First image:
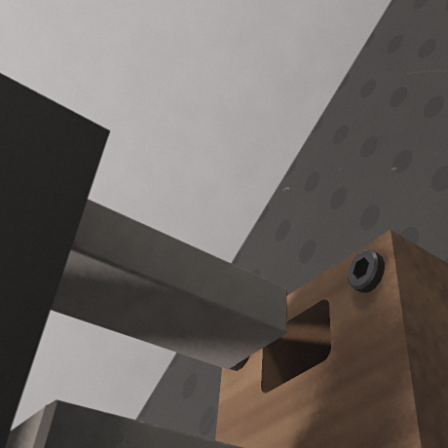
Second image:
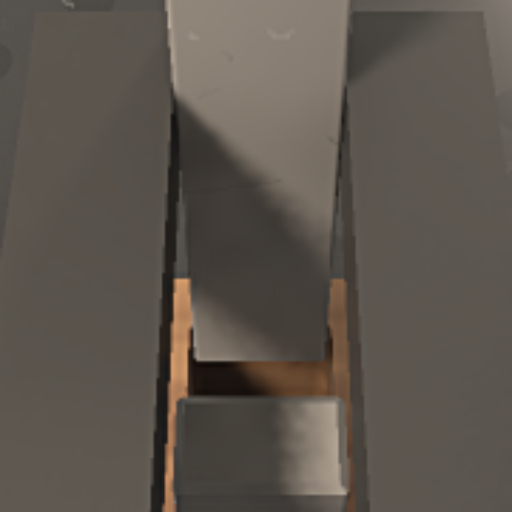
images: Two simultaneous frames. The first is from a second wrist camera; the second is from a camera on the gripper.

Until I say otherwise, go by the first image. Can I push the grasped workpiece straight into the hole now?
Yes. It's lined up and straight, so slide it straight in.
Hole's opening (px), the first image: [294, 345]
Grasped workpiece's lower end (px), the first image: [259, 329]
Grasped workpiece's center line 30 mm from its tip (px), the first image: [90, 263]
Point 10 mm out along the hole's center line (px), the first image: [248, 327]
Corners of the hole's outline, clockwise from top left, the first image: [263, 336], [328, 295], [331, 356], [260, 396]
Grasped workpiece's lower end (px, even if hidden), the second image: [260, 329]
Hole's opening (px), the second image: [260, 361]
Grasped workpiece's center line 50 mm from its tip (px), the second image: [259, 76]
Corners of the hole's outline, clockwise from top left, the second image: [189, 318], [331, 318], [334, 406], [186, 406]
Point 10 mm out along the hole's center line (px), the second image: [260, 323]
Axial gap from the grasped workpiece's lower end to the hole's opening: 8 mm
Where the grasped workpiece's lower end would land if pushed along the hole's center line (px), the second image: [260, 358]
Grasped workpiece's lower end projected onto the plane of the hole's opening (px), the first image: [294, 343]
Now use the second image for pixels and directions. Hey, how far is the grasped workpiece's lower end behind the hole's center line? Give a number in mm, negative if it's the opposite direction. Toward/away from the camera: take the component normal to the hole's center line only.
0
